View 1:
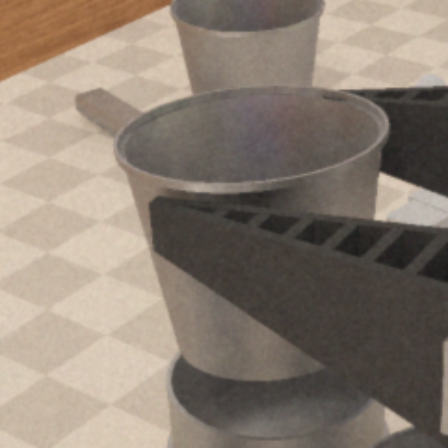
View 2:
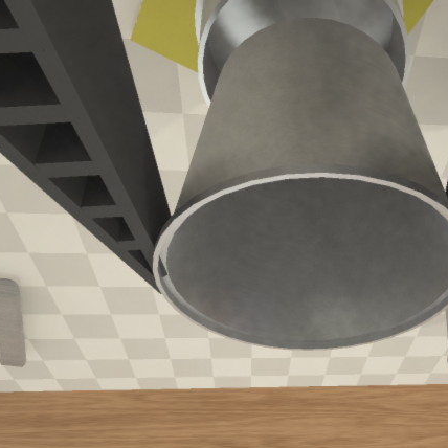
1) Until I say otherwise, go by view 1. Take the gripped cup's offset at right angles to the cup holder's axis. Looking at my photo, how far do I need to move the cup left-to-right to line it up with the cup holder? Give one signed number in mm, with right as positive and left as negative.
+1 mm

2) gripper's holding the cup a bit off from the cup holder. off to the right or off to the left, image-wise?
to the left

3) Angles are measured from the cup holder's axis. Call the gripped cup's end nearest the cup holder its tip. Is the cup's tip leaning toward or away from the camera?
It's leaning toward the camera.

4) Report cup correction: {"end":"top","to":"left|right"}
{"end":"top","to":"right"}

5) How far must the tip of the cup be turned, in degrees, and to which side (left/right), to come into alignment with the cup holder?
2 degrees, left

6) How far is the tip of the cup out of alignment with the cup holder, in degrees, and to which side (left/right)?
2 degrees, right
